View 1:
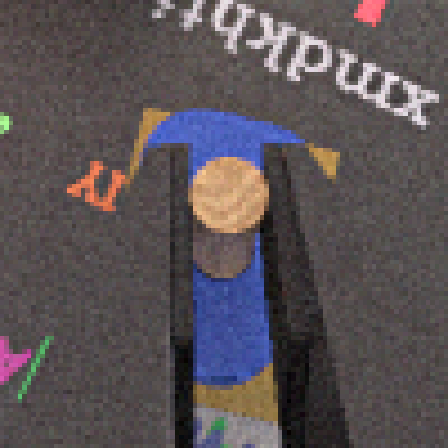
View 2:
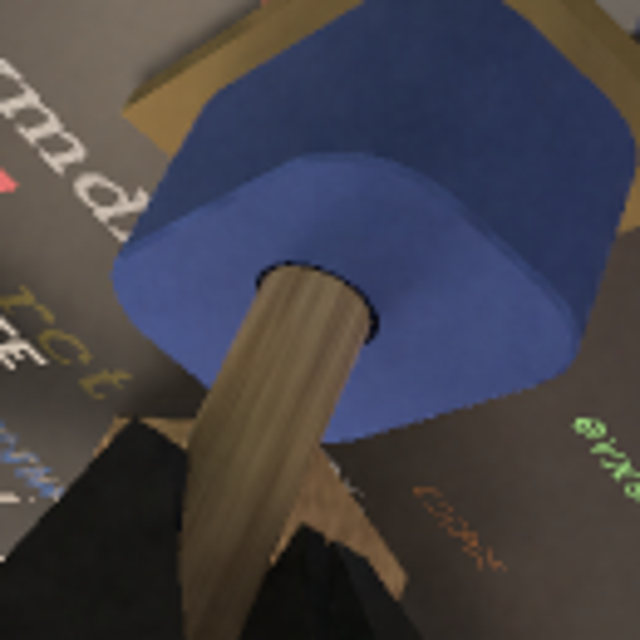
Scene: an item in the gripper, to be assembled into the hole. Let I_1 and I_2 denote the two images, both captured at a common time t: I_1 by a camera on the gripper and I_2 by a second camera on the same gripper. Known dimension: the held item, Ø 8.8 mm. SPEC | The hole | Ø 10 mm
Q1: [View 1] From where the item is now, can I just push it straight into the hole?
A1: Yes. It's lined up and straight, so slide it straight in.
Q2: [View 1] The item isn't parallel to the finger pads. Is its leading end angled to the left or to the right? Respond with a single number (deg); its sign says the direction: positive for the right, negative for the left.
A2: 0.4
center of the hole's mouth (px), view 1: [221, 245]
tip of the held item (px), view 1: [222, 247]
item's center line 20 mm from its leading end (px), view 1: [225, 220]
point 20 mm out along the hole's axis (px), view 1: [225, 218]
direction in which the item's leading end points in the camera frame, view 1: [0.02, 0.15, 0.99]
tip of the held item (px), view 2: [315, 305]
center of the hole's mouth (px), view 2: [316, 306]
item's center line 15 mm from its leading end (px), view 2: [240, 469]
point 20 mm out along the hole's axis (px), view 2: [213, 530]
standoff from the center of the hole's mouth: 0.0002 m
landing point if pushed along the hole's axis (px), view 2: [316, 303]
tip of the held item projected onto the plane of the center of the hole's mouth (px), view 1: [222, 247]
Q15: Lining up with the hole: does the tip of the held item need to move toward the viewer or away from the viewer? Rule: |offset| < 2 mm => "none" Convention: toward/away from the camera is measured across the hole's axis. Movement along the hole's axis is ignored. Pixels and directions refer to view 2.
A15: none
